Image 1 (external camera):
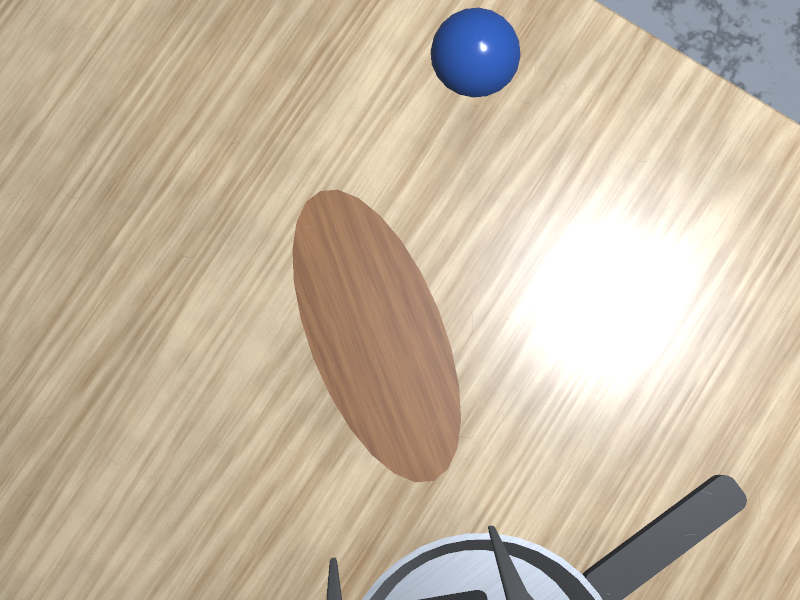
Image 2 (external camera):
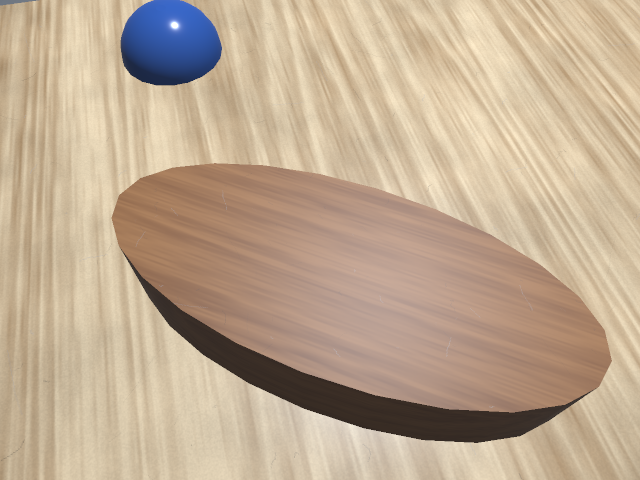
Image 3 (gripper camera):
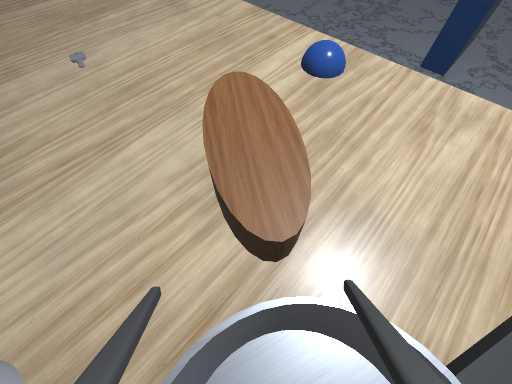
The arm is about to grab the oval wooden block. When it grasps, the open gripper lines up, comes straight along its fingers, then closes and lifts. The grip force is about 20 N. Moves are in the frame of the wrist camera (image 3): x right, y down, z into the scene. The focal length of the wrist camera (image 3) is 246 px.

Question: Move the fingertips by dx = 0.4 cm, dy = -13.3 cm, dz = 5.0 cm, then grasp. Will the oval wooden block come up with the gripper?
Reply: No
